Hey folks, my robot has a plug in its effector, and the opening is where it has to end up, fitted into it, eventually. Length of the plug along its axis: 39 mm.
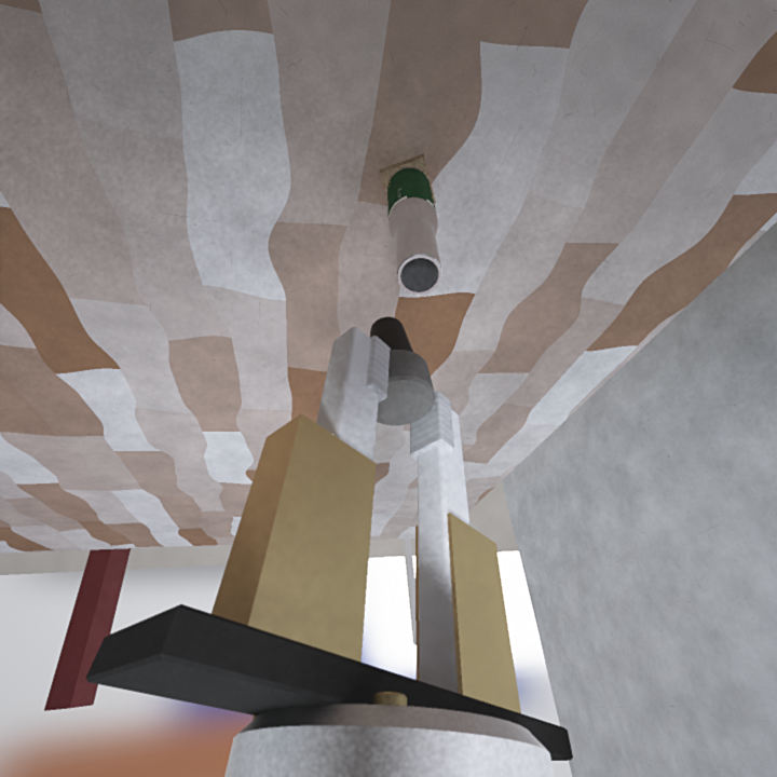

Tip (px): (386, 330)
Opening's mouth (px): (419, 275)
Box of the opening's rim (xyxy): [400, 257, 438, 292]
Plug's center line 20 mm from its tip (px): (392, 364)
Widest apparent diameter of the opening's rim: 39 px
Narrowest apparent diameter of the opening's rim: 34 px
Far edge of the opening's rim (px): (420, 292)
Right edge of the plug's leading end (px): (403, 328)
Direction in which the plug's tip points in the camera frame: [-0.11, -0.71, 0.70]
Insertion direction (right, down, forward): [-0.01, -0.70, 0.71]
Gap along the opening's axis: 42.2 mm
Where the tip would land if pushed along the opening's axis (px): (385, 275)
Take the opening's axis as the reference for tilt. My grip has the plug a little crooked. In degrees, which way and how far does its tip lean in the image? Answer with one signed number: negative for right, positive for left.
5°
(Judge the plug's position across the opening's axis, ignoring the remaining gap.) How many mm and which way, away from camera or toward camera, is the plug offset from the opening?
1.8 mm toward the camera.
